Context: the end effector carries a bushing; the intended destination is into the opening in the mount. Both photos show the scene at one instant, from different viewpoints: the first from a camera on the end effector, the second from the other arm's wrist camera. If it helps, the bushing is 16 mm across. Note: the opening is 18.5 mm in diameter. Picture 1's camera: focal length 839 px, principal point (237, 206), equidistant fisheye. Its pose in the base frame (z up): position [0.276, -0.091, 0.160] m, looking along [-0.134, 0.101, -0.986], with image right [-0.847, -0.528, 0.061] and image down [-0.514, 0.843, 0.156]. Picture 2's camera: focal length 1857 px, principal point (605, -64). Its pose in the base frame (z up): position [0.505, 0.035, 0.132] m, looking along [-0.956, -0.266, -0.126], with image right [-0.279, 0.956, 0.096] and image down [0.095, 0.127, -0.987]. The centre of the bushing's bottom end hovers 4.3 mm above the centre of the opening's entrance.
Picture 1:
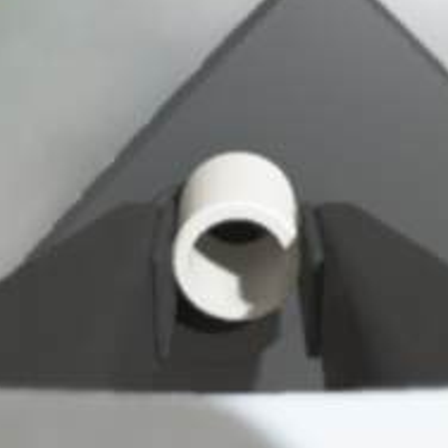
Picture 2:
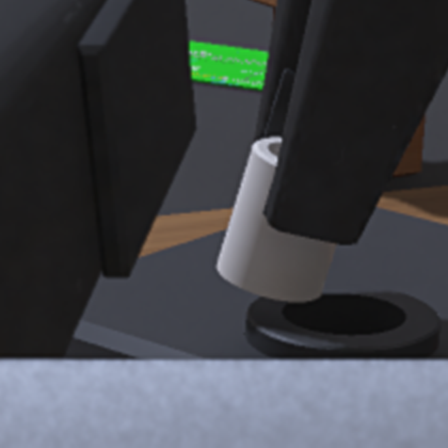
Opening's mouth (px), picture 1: (214, 275)
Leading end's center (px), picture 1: (237, 206)
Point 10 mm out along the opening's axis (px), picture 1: (217, 292)
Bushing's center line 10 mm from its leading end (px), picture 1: (237, 233)
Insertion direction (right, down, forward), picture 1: [-0.06, -0.16, 0.99]
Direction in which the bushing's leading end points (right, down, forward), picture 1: [0.00, -0.36, 0.93]
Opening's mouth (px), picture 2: (344, 313)
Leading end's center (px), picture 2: (269, 278)
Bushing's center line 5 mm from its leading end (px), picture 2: (279, 247)
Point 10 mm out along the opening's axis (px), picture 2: (349, 248)
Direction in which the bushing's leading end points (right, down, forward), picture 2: [-0.31, 0.94, 0.12]
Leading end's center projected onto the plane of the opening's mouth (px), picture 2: (267, 306)
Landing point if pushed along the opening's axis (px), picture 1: (235, 202)

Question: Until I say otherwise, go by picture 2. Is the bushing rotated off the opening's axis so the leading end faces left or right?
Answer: Left

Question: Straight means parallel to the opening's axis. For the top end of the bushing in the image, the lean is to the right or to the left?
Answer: right

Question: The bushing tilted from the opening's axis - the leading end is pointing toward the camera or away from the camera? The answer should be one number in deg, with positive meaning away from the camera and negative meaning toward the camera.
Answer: 1.8

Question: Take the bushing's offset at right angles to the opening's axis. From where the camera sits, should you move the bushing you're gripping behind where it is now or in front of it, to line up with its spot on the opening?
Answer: In front

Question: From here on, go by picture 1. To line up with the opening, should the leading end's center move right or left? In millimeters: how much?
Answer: 3.2 mm left

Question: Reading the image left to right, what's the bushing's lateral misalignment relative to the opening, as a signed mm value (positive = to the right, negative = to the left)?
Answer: +3.2 mm

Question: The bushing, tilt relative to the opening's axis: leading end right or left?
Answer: Right

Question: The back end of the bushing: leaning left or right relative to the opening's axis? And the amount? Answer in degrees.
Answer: 3.4 degrees left
